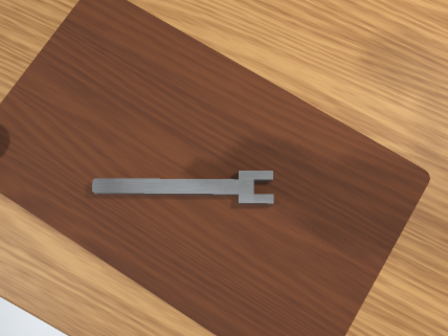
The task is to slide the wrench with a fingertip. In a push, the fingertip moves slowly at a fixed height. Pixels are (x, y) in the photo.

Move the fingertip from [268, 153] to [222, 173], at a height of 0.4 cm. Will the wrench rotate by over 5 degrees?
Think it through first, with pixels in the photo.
In the photo, it goes mostly left.
The center of mass is at [191, 187].
The push's line passes through the center of mass.
Pushing left, through the center of mass, slides it with almost no turn.
Answer: No.
